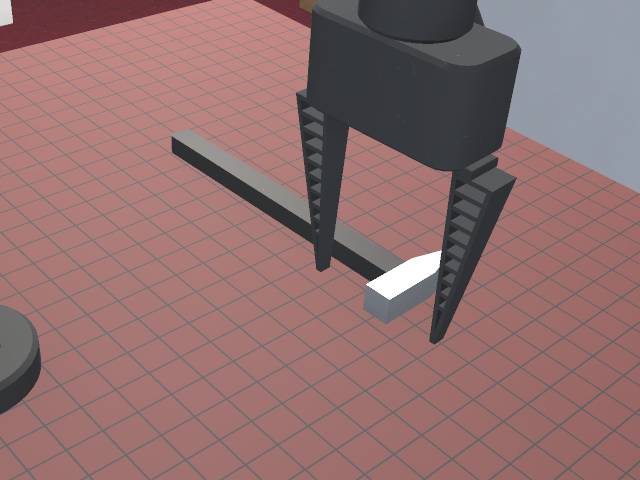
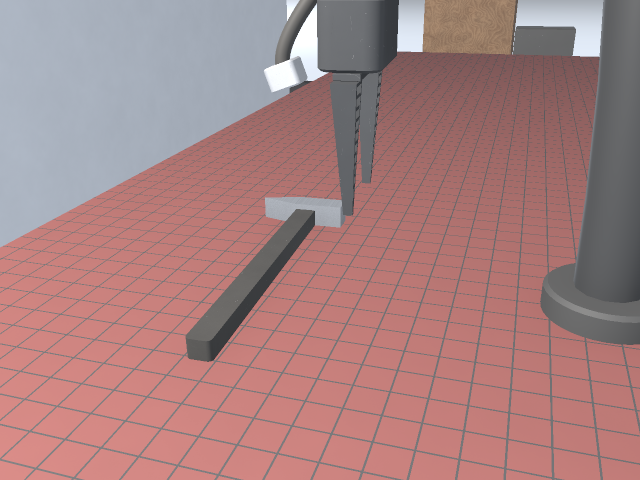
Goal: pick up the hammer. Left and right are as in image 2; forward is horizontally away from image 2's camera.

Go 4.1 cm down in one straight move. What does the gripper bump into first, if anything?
The table
